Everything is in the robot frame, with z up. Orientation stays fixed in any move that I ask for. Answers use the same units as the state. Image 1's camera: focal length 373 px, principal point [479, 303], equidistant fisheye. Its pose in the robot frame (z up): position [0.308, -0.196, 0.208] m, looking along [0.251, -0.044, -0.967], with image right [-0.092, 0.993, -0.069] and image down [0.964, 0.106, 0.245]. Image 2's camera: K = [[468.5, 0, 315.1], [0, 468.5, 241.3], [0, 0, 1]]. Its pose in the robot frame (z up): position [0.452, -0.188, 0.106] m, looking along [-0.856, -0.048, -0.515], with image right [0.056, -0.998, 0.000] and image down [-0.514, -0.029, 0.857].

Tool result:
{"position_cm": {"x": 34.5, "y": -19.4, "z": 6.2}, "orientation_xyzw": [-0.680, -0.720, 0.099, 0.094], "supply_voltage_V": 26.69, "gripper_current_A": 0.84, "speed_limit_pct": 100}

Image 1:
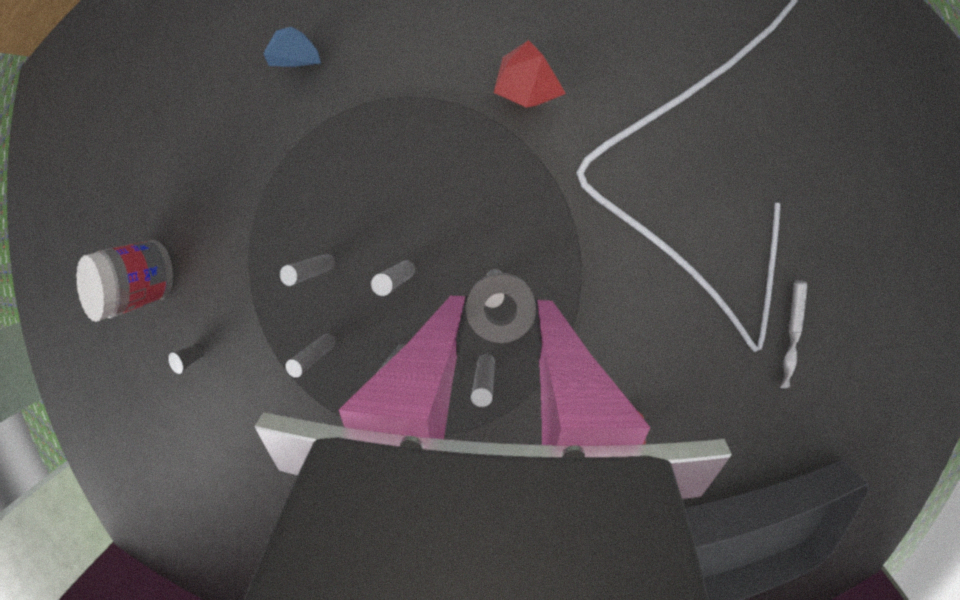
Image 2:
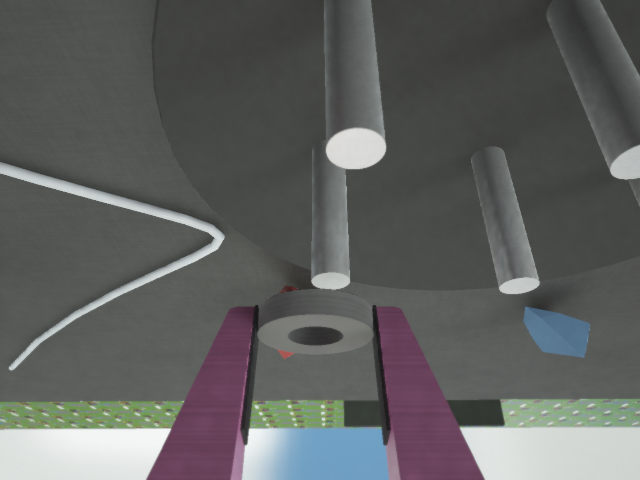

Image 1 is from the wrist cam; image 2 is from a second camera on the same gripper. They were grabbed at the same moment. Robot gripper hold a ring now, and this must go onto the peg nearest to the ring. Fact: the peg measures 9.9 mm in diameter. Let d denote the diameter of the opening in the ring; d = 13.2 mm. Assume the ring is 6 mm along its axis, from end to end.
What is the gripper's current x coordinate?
34.5
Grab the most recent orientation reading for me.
[-0.680, -0.720, 0.099, 0.094]
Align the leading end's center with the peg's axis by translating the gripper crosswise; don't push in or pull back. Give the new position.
{"x": 34.4, "y": -19.8, "z": 6.2}
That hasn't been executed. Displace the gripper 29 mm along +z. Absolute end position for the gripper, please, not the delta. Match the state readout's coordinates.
{"x": 34.5, "y": -19.4, "z": 9.1}
